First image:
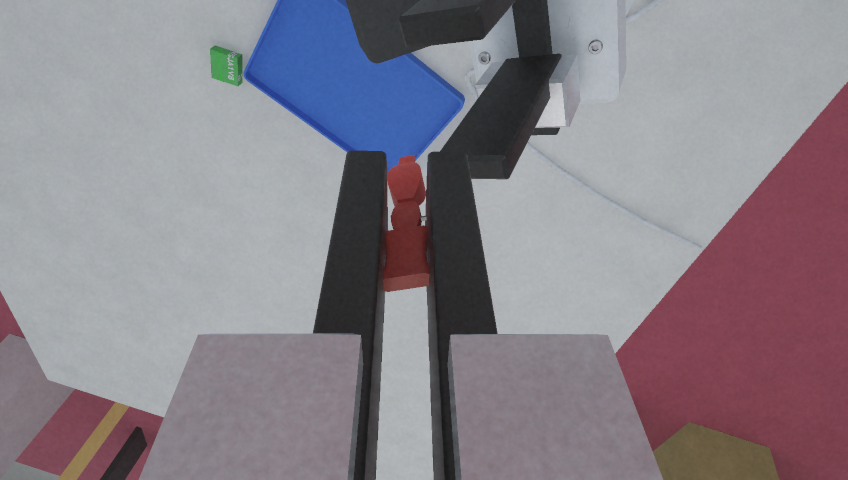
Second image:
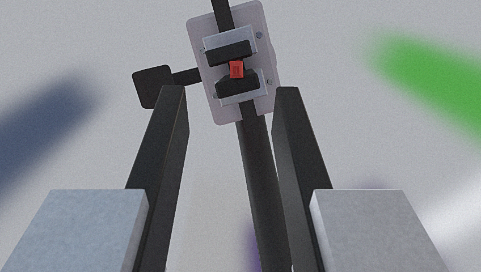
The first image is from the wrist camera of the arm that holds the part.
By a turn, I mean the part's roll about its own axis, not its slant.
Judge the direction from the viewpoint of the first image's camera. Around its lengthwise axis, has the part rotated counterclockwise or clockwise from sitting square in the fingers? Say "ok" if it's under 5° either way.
Counterclockwise
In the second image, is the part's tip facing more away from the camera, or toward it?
Toward
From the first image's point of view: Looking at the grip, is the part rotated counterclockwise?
Yes
